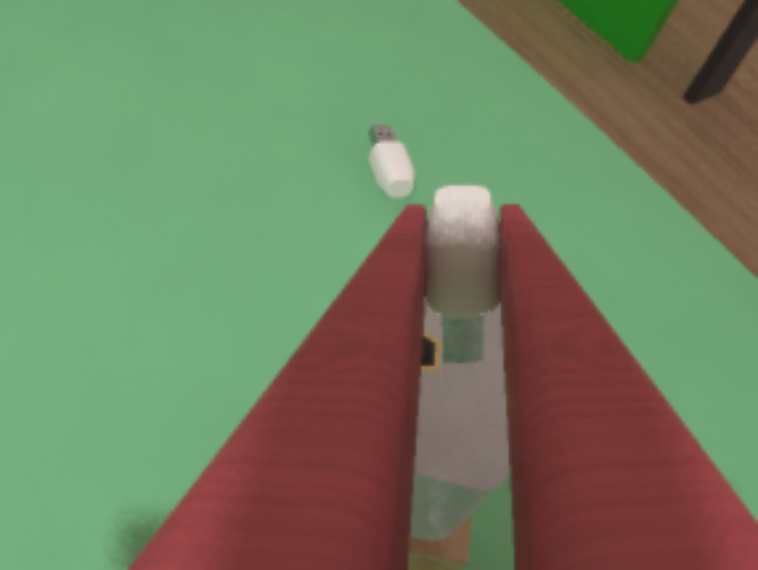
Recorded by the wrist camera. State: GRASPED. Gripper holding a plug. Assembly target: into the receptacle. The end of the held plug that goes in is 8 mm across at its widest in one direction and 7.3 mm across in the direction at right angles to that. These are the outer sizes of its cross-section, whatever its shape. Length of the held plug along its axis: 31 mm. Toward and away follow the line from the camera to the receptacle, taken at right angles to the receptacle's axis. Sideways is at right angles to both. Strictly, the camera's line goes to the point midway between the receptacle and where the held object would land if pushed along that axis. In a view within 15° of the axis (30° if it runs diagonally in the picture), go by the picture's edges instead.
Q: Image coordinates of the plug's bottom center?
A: (462,351)
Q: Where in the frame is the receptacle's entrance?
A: (417,349)
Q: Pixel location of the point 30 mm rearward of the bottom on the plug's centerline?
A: (462,205)
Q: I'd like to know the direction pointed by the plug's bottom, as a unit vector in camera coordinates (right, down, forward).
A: [0.02, 0.93, 0.37]
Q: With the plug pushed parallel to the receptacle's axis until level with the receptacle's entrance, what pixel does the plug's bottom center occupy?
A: (432,396)
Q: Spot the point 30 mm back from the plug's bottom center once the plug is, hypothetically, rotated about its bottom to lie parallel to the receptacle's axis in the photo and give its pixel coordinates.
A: (533,246)
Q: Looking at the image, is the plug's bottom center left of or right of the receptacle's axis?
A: right
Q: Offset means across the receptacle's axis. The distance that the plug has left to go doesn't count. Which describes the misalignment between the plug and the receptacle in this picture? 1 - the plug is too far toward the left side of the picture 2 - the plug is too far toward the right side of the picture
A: 2
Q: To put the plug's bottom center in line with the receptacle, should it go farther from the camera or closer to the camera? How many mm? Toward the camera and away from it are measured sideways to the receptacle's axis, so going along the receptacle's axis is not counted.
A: farther, 8.2 mm
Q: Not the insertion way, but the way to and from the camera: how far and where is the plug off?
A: 8.2 mm too close to the camera
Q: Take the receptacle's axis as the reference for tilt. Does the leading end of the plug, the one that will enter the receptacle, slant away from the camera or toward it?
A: toward
